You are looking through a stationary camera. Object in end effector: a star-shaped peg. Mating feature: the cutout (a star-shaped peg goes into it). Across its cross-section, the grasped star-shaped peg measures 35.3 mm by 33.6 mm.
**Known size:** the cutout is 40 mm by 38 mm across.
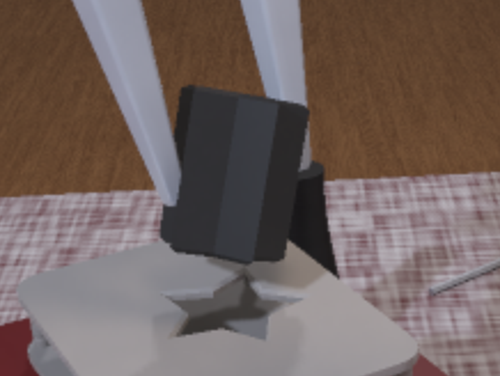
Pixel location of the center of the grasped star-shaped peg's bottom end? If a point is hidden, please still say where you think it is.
[218, 254]
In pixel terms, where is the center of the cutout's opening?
[230, 305]
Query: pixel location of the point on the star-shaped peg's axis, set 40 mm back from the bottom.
[241, 105]
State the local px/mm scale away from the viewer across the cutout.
1.8
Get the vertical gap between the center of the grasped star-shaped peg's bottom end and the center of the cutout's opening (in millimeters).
13.1 mm
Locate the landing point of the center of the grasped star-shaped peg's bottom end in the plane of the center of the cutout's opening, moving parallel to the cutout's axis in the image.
[221, 296]
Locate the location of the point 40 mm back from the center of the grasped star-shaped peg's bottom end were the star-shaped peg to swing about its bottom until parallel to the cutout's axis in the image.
[205, 112]
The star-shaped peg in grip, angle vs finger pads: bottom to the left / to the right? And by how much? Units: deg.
Left, 21°
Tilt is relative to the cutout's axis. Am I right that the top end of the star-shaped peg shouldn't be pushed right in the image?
Yes
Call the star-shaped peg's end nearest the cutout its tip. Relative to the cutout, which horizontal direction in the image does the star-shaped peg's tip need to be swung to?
Right
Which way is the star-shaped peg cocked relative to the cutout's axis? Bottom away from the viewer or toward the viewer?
Toward
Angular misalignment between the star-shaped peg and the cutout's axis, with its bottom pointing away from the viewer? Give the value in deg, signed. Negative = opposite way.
-19
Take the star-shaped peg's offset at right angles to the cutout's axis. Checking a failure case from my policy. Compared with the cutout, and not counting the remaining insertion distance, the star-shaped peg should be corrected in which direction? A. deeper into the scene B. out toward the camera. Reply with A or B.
B
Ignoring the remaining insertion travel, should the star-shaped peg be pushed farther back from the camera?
No.
